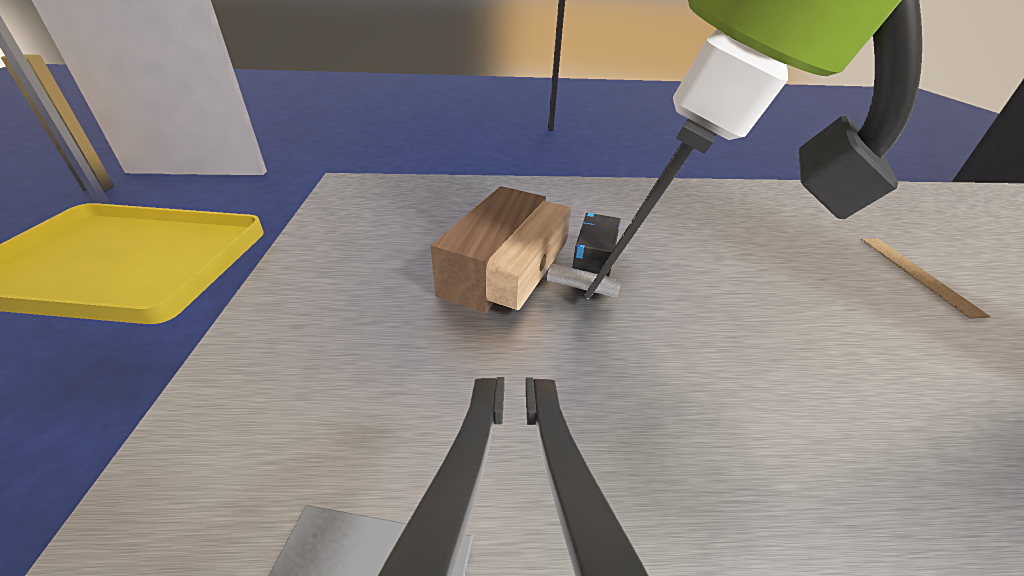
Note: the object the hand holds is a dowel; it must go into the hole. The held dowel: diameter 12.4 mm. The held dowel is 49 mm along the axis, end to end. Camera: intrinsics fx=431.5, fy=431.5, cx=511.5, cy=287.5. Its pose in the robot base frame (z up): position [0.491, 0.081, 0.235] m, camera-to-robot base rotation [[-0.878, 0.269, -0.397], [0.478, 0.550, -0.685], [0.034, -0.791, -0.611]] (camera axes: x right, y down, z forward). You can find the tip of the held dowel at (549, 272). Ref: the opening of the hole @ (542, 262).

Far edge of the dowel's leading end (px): (550, 272)
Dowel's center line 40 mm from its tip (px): (606, 285)
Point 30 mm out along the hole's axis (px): (584, 274)
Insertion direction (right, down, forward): [-0.91, -0.28, 0.31]
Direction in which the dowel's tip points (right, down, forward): [-0.94, -0.24, 0.23]
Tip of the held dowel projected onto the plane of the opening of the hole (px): (542, 269)
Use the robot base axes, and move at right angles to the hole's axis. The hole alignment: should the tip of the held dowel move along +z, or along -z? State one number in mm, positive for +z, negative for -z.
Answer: 6
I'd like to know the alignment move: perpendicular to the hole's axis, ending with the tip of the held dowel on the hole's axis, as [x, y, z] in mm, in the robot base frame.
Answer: [0.3, 0.2, 6.2]
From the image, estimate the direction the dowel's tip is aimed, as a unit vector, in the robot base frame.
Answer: [0.67, -0.74, 0.02]
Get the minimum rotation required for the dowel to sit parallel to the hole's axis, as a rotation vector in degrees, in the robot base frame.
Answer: [1, 1, -5]
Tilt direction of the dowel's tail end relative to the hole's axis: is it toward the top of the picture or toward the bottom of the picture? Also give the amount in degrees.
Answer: Up, 2°
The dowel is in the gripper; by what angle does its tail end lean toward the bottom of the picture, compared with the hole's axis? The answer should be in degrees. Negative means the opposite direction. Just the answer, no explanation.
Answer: -2
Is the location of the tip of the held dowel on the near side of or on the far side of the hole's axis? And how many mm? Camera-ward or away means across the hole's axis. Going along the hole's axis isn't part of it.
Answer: Unclear from this view: probably between 2 mm to the far side and 14 mm to the far side. I'd look again from closer, or from another side.
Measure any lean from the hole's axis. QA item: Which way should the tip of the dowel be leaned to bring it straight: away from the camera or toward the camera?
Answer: The tip should be leaned 5° away from the camera.
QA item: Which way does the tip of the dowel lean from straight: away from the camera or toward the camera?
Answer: The tip leans 5° toward the camera.
